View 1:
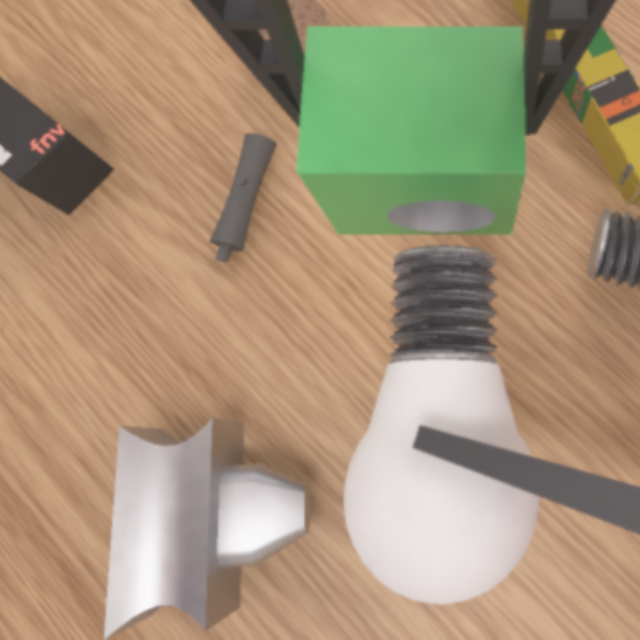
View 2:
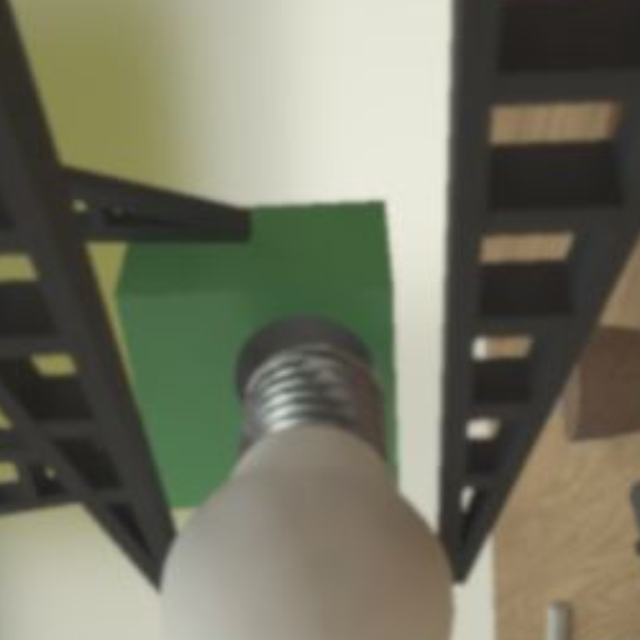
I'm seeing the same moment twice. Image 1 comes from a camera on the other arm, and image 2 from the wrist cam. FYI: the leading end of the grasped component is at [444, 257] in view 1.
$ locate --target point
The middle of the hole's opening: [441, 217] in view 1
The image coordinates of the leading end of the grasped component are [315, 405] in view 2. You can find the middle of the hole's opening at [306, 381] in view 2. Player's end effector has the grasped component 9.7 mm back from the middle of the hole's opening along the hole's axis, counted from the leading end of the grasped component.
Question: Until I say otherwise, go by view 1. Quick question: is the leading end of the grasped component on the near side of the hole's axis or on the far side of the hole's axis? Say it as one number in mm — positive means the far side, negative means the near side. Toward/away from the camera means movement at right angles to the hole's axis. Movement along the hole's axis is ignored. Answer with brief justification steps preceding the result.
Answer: View 1: leading end at [444, 257], hole at [441, 217]
View 2: leading end at [315, 405], hole at [306, 381]
Let g be the gap along the axis, d the offset away from view 1's camera, and s the offset to the right in view 1
s ≈ 0.9 mm
In view 1 it looks 9.8 mm out along the axis: 0.96 g + 0.28 d = 9.8
In view 2 it looks 1.8 mm across the axis (right is positive): 1.0 d - 0.06 s = 1.8
Solving: g = 9.7 mm, d = 1.9 mm
=> 1.9

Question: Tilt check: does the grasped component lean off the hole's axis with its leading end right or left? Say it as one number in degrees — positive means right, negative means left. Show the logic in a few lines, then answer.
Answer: Leading end at [444, 257]
50 mm back along its center line: [442, 476]
If it were straight, that would be at [442, 475]
The difference has a component of 0.1 px left
At about 4.48 px/mm, that's 0.1 / 4.48 = 0.0 mm
Its rear end leans asin(0.0 / 50) = 0° that way
=> 0

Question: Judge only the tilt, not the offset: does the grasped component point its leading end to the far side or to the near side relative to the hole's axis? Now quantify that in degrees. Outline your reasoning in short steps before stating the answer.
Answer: If it were straight, the grasped component would be seen about 77° from end-on
It's seen about 76° from end-on
Its rear end leans 77 - 76 = 1° to the near side, so its leading end points to the far side
=> Far side, 1°
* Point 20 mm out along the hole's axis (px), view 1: [440, 298]
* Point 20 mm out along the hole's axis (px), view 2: [305, 443]
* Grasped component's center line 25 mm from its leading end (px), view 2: [313, 489]
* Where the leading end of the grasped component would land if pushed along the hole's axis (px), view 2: [316, 376]
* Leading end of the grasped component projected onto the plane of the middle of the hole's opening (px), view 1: [445, 219]

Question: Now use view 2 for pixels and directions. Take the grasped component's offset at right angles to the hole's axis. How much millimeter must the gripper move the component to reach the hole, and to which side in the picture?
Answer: 1.8 mm to the left

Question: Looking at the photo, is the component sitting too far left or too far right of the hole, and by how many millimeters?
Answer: Too far right, 1.8 mm

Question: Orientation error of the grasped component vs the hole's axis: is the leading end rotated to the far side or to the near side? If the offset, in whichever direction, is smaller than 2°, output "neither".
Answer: neither

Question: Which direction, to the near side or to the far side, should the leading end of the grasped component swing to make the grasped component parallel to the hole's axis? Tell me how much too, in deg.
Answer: 0°
